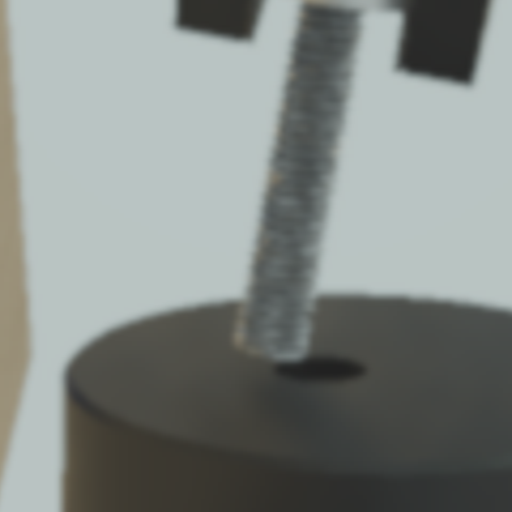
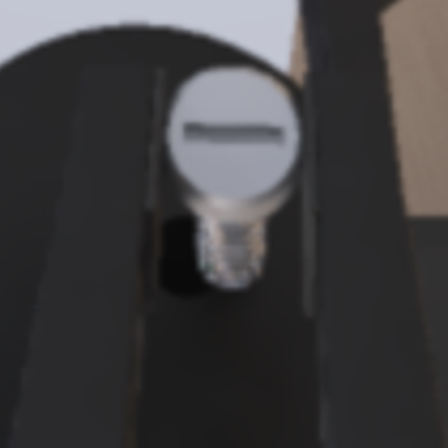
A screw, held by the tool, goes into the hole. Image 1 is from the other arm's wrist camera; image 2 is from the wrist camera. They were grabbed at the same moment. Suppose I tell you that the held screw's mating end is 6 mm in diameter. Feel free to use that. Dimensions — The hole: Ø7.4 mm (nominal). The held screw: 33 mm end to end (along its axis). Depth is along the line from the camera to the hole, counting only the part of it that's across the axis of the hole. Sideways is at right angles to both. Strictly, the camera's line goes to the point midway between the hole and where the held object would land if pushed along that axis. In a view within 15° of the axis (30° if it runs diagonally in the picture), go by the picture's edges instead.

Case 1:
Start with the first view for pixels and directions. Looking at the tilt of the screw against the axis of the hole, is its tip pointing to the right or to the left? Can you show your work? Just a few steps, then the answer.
Tip at [269, 348]
20 mm back along its center line: [314, 104]
If it were straight, that would be at [273, 99]
The difference has a component of 41.0 px to the right
At about 12.63 px/mm, that's 41.0 / 12.63 = 3.2 mm
Its tail end leans asin(3.2 / 20) = 9° that way, so its tip points to the left
=> Left
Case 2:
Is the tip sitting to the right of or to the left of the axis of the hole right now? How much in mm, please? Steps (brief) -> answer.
Tip at [269, 348], hole at [320, 368]
Gap along the axis ≈ 1.5 mm
Pushed straight in, it lands at [268, 366]
Its miss has a component of 51.2 px to the left
Scale that way ≈ 12.54 px/mm
Offset = 51.2 / 12.54 = 4.1 mm
=> Left, 4.1 mm
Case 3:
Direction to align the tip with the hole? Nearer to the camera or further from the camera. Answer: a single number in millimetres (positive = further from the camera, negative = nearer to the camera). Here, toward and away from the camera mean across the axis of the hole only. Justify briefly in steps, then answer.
The first view: tip at [269, 348], hole at [320, 368]
The second view: tip at [231, 255], hole at [184, 256]
Let g be the gap along the axis, d the offset away from the first view's camera, and s the offset to the right in the first view
s ≈ -4.1 mm
In the first view it looks 1.5 mm out along the axis: 0.96 g + 0.28 d = 1.5
In the second view it looks 2.1 mm out along the axis: 0.32 g - 0.82 d - 0.48 s = 2.1
Solving: g = 1.4 mm, d = 0.4 mm
=> -0.4
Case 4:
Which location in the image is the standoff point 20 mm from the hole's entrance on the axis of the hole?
[324, 119]
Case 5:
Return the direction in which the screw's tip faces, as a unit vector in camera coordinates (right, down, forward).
[-0.18, 0.98, 0.07]
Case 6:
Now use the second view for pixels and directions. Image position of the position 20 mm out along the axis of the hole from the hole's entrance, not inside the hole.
[220, 185]
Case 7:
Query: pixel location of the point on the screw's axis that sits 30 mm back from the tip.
[233, 144]
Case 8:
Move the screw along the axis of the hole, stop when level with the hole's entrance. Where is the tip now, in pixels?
[228, 260]
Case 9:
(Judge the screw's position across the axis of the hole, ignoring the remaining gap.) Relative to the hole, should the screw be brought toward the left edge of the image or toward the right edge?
It should be brought toward the left edge.
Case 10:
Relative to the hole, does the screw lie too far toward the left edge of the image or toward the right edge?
It lies too far toward the right edge.
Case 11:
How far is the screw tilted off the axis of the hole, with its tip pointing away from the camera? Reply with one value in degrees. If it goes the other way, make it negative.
5
